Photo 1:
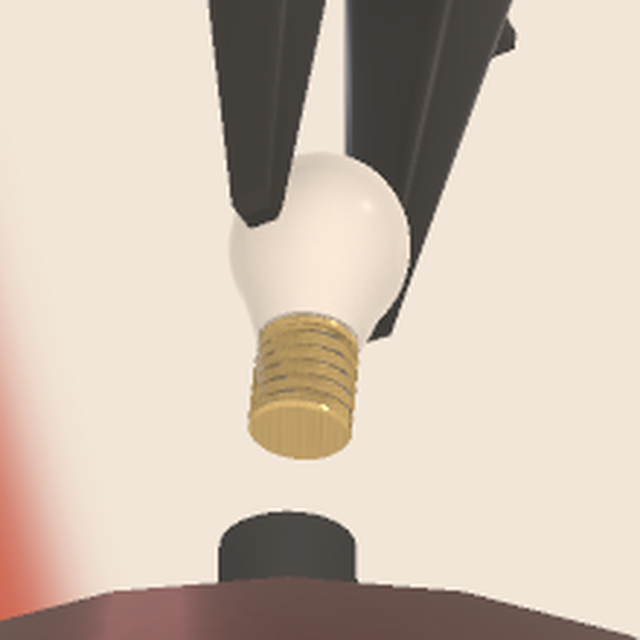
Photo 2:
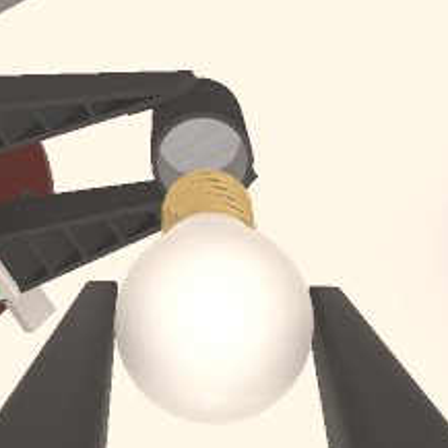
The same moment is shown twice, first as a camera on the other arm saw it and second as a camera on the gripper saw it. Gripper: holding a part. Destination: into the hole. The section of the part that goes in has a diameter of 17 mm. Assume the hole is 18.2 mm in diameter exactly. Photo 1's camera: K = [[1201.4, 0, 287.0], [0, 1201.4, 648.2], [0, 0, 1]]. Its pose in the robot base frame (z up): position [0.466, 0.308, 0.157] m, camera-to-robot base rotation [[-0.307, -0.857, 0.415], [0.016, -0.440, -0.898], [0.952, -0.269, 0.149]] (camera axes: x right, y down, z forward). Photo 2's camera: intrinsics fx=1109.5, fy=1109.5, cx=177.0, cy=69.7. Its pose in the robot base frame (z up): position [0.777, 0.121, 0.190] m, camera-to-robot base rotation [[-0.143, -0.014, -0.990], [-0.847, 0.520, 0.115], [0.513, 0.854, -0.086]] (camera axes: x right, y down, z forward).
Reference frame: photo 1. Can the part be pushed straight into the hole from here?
No. Tilt the part's back end 5.6 deg left and 4.6 deg away from the camera, pivoting on its leading end. Shift the part 1.8 mm left and 1.0 mm away from the camera. Then slide it straight in.
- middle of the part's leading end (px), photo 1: (299, 434)
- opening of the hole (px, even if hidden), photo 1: (287, 548)
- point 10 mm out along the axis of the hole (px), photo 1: (287, 492)
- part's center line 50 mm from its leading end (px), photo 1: (325, 185)
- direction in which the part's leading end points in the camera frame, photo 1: [-0.10, 0.93, -0.37]
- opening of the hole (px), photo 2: (202, 161)
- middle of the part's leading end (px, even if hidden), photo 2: (207, 208)
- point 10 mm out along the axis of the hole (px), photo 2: (204, 178)
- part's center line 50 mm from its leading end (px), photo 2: (216, 377)
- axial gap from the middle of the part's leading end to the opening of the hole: 20.2 mm
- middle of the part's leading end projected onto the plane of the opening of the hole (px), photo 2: (202, 171)
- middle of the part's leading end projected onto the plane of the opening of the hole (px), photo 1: (299, 544)
